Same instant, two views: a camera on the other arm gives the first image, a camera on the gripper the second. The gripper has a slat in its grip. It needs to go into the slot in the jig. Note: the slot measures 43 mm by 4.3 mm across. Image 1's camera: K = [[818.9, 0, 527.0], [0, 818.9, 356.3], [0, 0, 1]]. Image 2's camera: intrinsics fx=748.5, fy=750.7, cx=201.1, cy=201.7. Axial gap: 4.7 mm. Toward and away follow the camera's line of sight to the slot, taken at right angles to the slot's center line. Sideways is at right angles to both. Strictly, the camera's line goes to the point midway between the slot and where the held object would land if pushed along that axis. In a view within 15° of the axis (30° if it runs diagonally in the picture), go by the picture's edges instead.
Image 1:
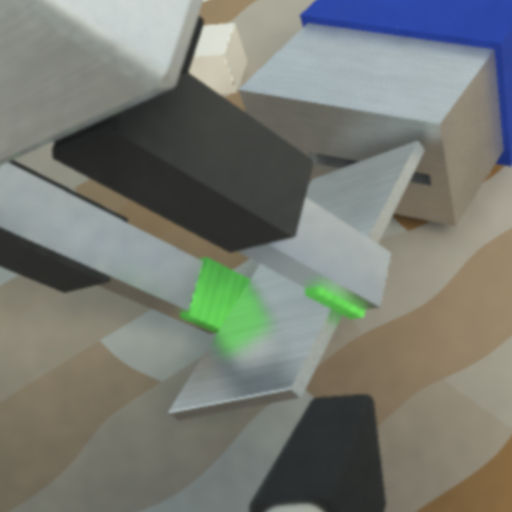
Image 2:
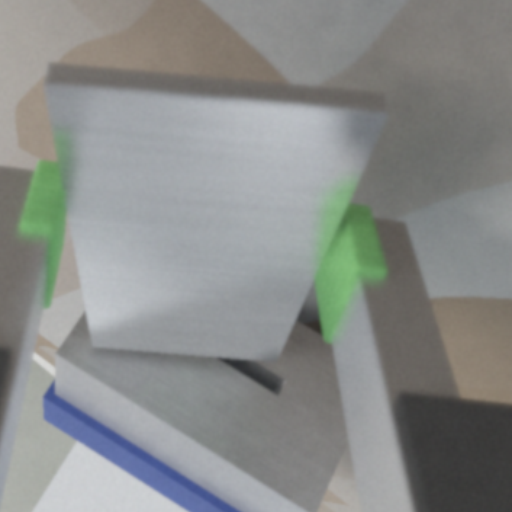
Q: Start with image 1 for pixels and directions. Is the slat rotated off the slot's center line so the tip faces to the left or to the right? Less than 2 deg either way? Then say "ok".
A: left

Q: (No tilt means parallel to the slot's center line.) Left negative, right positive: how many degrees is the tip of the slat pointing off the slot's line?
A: -6°

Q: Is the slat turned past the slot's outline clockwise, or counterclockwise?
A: counterclockwise

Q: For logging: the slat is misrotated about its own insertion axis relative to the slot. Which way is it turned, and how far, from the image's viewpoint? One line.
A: counterclockwise 26 degrees

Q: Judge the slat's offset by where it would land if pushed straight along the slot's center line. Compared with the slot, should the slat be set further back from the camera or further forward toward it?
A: Further back

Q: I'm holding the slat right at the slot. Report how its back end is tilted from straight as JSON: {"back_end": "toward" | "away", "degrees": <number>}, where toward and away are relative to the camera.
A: {"back_end": "toward", "degrees": 5}

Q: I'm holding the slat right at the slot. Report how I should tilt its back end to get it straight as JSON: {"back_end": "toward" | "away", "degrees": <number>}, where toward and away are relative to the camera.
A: {"back_end": "away", "degrees": 5}

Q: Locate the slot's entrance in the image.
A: (368, 168)

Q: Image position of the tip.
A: (366, 164)

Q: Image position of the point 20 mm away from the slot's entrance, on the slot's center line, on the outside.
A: (338, 207)

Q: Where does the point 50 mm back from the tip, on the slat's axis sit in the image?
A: (303, 277)

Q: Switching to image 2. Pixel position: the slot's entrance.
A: (204, 340)

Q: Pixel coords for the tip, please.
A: (185, 347)

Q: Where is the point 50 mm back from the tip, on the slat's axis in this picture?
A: (197, 248)

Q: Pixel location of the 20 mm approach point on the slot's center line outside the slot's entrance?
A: (220, 314)

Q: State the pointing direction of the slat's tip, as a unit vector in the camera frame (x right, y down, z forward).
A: [-0.06, 0.51, 0.86]

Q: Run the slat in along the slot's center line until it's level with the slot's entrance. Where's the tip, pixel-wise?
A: (182, 352)

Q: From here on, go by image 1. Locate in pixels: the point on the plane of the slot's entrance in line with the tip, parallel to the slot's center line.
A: (373, 155)
